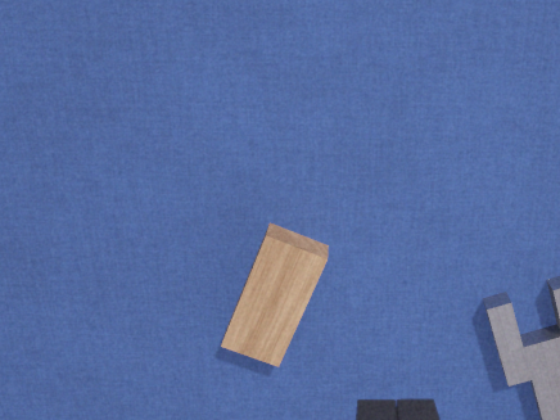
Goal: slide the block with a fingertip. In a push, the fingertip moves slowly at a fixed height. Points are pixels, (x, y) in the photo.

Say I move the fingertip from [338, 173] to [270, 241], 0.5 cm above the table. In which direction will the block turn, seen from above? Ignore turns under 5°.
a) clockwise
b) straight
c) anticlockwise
c
